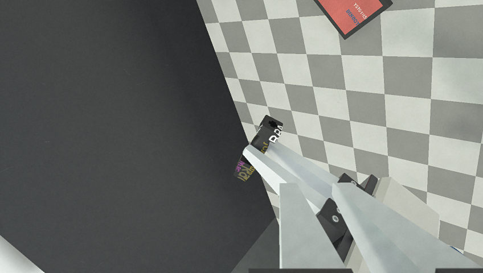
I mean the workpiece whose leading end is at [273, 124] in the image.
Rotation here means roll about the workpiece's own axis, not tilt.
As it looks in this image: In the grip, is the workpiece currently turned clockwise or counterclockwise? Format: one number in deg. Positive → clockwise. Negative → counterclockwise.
-20
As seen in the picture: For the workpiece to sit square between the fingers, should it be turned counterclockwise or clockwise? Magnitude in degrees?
20° clockwise
